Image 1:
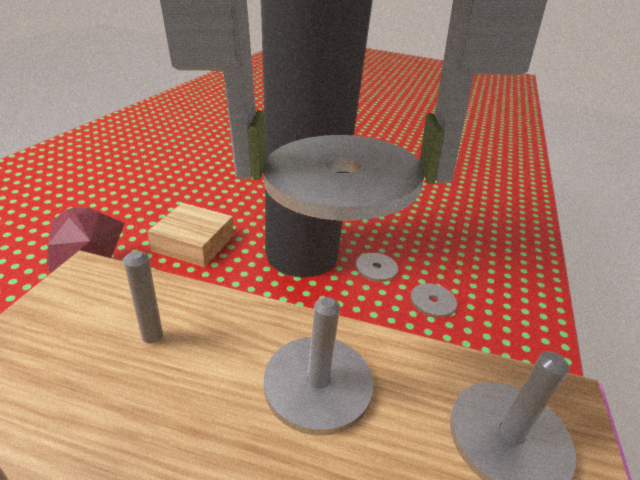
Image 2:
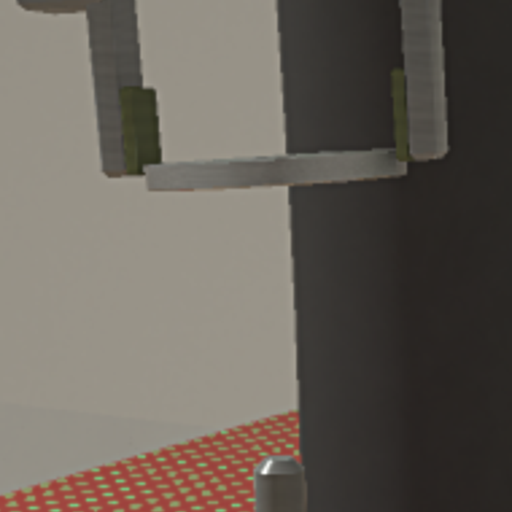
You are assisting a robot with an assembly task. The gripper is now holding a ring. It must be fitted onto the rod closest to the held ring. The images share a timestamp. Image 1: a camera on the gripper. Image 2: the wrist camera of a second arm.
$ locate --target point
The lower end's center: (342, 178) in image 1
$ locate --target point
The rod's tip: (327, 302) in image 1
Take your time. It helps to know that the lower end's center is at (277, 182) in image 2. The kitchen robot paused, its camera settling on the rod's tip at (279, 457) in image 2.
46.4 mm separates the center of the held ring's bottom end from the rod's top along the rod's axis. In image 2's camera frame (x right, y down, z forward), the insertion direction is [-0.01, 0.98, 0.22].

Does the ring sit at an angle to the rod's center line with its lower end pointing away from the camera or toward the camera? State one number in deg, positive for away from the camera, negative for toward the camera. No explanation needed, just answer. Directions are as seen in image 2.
-1

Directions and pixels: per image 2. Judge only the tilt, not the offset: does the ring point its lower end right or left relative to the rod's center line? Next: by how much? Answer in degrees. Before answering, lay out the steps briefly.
Lower end at (277, 182)
10 mm back along its center line: (272, 120)
If it were straight, that would be at (277, 120)
The difference has a component of 4.2 px left
At about 6.15 px/mm, that's 4.2 / 6.15 = 0.7 mm
Its rear end leans asin(0.7 / 10) = 4° that way, so its lower end points right
Answer: Right, 4°
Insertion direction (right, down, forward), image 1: [-0.08, 0.81, 0.58]
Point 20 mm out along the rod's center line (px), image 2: (278, 341)
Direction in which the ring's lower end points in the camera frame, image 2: [0.06, 0.98, 0.21]
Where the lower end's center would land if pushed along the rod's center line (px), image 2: (279, 457)
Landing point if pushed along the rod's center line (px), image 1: (327, 302)
